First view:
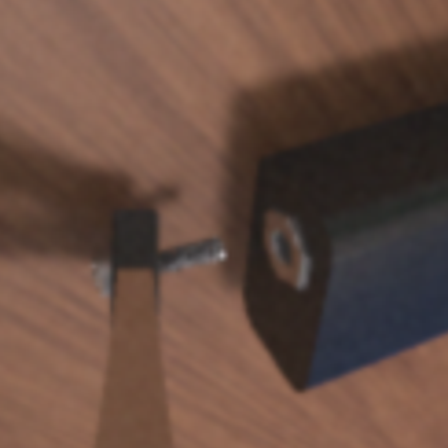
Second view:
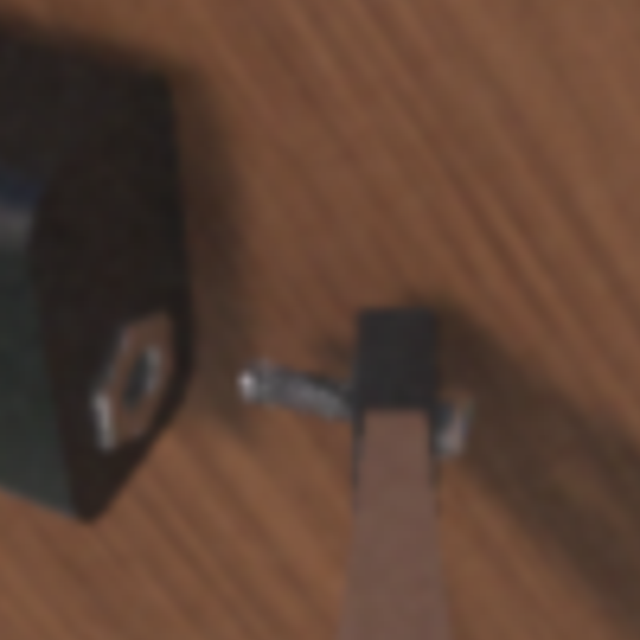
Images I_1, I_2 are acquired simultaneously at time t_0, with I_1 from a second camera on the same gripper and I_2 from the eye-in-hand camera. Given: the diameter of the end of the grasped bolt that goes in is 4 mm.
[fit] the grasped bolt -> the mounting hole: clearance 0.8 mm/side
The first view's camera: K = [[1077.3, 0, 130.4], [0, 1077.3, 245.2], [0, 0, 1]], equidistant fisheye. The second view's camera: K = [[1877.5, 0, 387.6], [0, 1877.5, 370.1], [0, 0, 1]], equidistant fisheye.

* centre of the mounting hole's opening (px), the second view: (140, 381)
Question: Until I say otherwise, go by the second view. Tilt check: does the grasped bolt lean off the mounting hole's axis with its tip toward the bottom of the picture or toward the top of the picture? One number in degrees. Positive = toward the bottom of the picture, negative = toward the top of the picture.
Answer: 7
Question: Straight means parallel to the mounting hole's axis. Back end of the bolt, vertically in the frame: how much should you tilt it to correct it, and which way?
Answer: 7°, down
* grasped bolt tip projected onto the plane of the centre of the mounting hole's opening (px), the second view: (163, 350)
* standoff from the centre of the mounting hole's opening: 8.8 mm
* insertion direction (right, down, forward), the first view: [0.91, -0.29, 0.28]
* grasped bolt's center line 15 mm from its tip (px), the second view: (410, 413)
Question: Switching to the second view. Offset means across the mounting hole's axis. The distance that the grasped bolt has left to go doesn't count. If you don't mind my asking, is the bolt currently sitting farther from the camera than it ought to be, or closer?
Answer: farther
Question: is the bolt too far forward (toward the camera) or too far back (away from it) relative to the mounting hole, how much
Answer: too far back, 2.7 mm
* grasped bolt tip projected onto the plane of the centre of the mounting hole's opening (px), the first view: (269, 231)
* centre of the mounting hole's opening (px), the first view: (282, 249)
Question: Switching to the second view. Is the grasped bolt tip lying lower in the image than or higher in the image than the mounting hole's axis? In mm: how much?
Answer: higher, 3.3 mm
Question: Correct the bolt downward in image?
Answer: Yes
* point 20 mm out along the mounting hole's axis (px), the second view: (342, 452)
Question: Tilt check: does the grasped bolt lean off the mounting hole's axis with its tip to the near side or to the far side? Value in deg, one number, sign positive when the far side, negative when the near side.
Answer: -3
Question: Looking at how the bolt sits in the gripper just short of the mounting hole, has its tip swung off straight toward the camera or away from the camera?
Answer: Its tip has swung 3° toward the camera.
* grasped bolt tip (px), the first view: (219, 247)
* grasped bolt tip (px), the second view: (249, 380)
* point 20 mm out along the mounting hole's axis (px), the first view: (165, 288)
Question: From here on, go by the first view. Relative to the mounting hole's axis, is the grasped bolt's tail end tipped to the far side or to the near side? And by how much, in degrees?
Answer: far side, 6°
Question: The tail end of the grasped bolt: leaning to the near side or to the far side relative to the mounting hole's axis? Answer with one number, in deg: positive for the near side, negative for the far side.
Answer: -6
